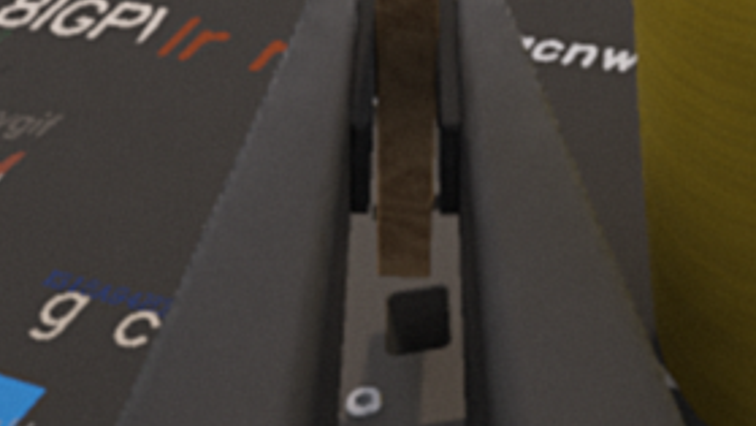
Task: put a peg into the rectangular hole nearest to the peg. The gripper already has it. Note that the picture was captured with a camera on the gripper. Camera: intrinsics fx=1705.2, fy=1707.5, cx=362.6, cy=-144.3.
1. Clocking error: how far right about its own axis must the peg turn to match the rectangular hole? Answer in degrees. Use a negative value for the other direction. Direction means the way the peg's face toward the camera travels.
3

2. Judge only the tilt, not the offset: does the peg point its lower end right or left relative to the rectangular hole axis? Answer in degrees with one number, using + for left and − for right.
9

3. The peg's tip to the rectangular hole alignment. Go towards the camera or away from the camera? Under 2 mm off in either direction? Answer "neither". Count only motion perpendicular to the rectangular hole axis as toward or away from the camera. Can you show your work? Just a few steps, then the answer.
Lower end at (404, 243), rectangular hole at (418, 319)
Gap along the axis ≈ 8.3 mm
Pushed straight in, it lands at (418, 295)
Its miss has a component of 23.3 px away from the camera
Scale that way ≈ 5.57 px/mm
Offset = 23.3 / 5.57 = 4.2 mm
=> Towards

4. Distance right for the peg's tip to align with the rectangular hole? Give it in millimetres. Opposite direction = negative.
-0.8

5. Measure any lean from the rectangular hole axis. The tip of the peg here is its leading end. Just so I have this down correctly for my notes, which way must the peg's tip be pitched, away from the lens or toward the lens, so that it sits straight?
Toward

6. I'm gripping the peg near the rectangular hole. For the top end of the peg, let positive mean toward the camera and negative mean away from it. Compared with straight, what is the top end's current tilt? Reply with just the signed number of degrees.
19
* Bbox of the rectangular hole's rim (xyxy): [386, 284, 450, 356]
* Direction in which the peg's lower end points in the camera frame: [0.01, 0.71, 0.70]
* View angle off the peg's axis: 33 degrees
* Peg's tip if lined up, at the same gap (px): (403, 266)
